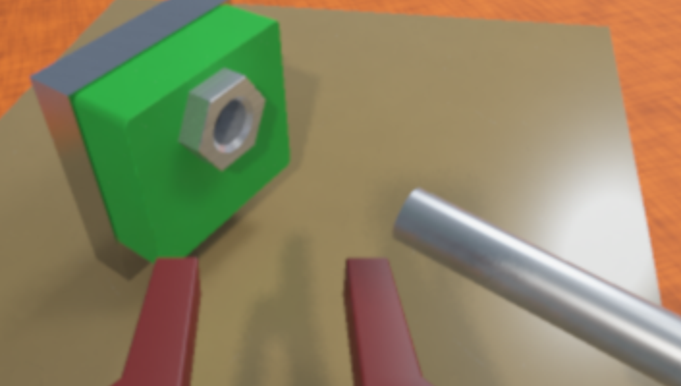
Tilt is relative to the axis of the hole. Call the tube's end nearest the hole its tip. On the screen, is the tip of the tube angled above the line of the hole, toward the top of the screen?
Yes

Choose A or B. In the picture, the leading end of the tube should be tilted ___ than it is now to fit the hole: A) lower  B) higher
A

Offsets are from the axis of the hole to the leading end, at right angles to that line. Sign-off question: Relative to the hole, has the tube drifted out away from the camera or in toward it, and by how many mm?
In toward the camera, 2.8 mm

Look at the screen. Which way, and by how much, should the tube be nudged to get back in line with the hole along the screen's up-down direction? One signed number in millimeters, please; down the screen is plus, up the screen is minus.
-3.4 mm

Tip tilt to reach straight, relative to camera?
3° away from the camera.

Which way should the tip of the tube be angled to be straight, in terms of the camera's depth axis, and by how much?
Away from the camera, 3°

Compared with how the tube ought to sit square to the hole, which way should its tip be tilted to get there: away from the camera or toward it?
Away from the camera
